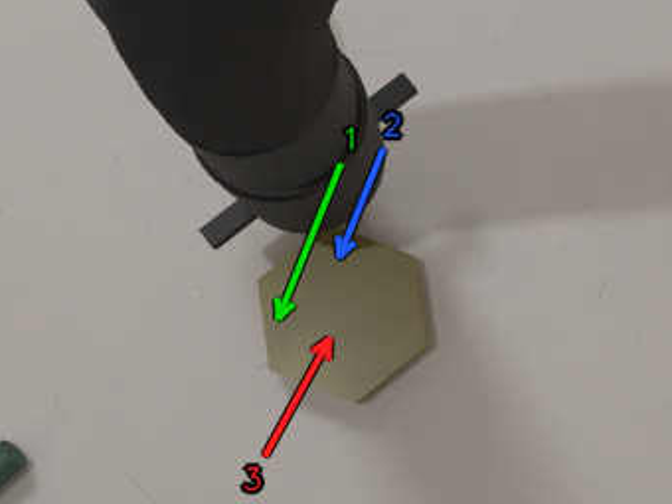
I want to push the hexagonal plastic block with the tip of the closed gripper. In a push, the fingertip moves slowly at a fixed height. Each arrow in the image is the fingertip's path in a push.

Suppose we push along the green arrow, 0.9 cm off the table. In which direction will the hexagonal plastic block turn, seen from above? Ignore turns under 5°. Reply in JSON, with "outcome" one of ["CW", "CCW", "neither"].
{"outcome": "CCW"}
